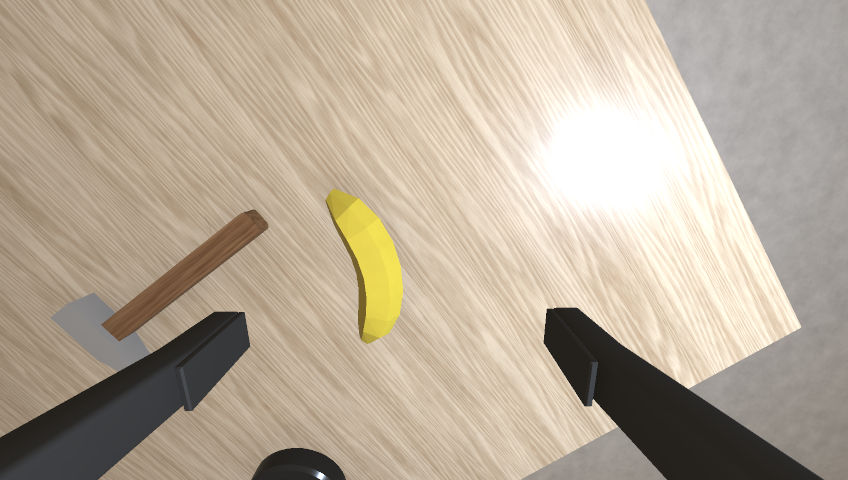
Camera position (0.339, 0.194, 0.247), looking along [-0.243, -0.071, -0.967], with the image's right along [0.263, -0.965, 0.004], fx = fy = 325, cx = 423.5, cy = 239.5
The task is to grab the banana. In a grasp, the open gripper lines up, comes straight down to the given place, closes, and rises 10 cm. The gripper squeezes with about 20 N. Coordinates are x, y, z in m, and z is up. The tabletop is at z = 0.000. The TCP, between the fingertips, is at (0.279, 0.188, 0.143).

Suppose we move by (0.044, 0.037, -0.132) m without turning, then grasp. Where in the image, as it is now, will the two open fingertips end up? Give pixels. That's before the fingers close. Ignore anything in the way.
(300, 165) and (449, 164)

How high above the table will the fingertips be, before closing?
0.010 m

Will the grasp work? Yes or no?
No
